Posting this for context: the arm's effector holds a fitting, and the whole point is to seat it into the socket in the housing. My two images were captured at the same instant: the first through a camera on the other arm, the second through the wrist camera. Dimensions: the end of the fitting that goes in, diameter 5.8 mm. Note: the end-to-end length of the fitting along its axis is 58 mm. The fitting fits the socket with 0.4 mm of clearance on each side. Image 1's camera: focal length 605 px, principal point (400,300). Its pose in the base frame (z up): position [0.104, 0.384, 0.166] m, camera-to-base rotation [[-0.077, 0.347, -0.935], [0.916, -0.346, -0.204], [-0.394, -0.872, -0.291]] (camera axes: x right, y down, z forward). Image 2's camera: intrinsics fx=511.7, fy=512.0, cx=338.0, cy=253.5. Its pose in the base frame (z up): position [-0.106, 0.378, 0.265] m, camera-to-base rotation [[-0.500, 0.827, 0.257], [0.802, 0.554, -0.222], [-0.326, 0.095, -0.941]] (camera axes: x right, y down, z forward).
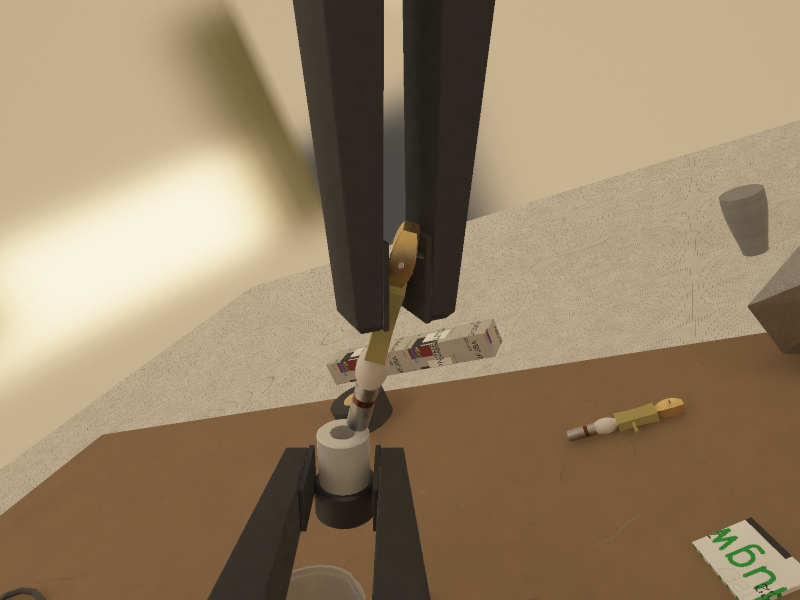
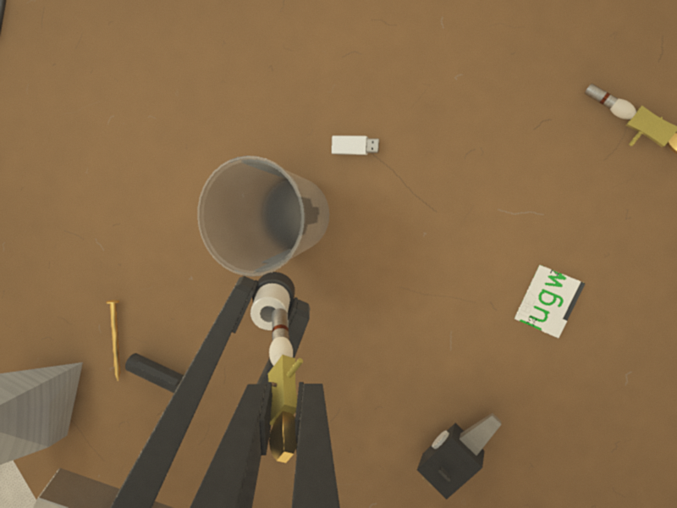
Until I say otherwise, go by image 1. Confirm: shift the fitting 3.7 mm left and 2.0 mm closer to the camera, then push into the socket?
No. Tilt the fitting's rear end 11.8° left and 15.4° farther from the camera, pivoting on its leading end. Then make that move, and slide it straight in.
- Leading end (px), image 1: (357,423)
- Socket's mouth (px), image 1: (343,432)
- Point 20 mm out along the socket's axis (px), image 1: (340,361)
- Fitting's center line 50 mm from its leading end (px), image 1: (401,260)
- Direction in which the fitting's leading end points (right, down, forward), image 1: [-0.23, 0.80, 0.55]
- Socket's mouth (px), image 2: (268,314)
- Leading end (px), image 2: (279,313)
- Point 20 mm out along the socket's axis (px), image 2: (261,339)
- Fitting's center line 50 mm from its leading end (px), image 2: (284,431)
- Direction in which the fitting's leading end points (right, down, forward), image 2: [-0.12, -0.59, 0.80]
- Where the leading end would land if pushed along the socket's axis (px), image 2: (279,312)
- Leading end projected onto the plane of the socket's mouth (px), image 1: (357,427)
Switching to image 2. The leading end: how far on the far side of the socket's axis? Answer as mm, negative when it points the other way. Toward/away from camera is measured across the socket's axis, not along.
-1.6
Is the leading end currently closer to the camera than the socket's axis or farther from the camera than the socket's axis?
Closer
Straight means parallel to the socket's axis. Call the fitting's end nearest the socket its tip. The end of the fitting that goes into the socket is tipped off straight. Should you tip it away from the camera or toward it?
away
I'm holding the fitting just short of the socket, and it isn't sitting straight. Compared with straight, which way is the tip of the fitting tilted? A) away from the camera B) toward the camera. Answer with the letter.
B
